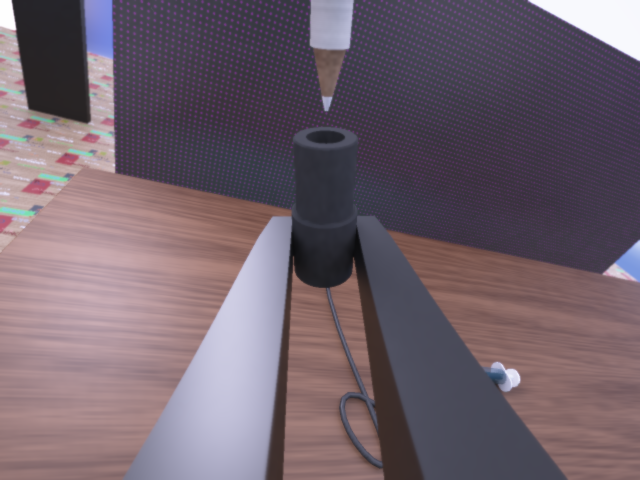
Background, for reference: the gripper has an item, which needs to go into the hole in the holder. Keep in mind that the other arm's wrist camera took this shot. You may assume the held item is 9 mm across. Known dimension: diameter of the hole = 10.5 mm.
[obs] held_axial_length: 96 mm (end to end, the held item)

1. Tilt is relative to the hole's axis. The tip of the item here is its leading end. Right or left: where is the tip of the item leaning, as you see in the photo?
left

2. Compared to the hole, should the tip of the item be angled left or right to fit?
Right.

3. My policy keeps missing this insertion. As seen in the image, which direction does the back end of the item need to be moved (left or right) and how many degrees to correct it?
Left, 2.1 degrees
